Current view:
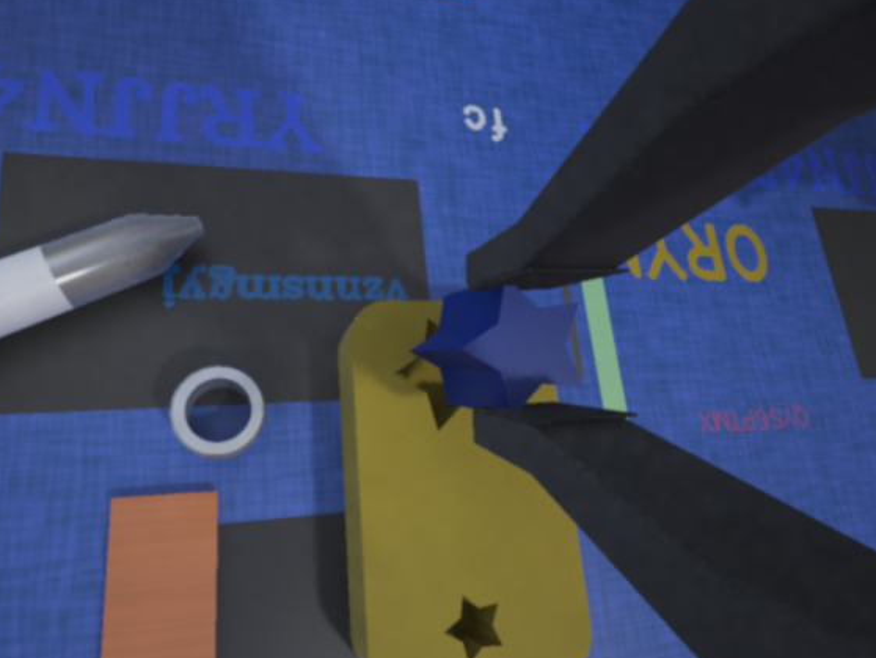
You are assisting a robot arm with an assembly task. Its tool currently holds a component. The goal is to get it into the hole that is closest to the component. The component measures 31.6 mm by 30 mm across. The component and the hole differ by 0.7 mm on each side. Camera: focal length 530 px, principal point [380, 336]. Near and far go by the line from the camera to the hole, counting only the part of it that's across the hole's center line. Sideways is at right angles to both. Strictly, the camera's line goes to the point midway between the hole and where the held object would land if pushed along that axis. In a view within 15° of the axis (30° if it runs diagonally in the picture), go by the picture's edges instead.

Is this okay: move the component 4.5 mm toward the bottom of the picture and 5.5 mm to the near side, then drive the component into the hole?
No. Tilt the component's rear end 11.0° toward the top of the picture and 5.7° to the far side, pivoting on its leading end. Then make that move, and push it straight in.
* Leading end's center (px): [462, 348]
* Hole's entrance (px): [450, 372]
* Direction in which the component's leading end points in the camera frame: [-0.25, 0.04, 0.97]
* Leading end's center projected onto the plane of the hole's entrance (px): [457, 351]
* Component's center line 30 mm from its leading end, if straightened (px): [510, 320]
